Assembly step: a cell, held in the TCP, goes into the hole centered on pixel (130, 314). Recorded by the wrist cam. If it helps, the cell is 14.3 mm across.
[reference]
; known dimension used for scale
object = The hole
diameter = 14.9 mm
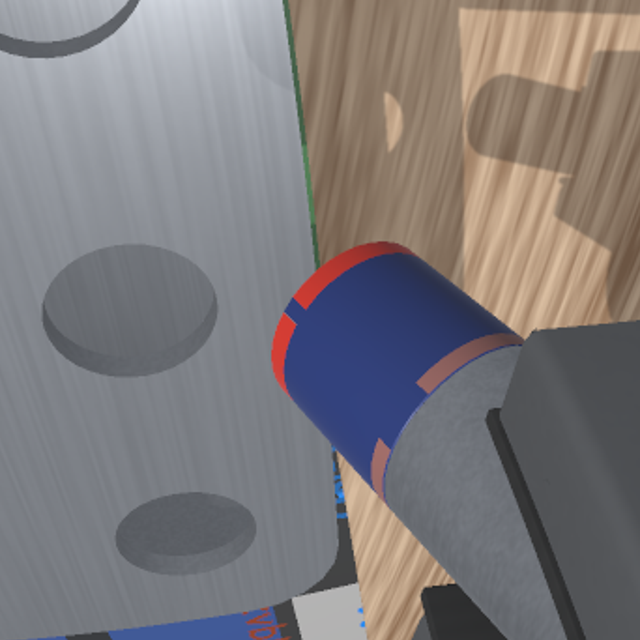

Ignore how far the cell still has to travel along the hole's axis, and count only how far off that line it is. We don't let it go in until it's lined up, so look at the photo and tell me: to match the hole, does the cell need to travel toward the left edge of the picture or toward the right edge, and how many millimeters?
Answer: Toward the left edge, 17 mm

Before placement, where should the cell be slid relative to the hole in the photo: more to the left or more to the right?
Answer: It should be slid more to the left.

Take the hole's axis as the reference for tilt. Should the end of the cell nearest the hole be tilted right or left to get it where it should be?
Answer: right

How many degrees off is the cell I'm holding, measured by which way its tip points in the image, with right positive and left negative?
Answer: -22°

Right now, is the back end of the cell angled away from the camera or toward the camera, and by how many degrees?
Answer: Toward the camera, 2 degrees

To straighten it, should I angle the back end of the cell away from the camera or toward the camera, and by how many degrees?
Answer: Away from the camera, 2 degrees

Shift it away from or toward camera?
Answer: Away
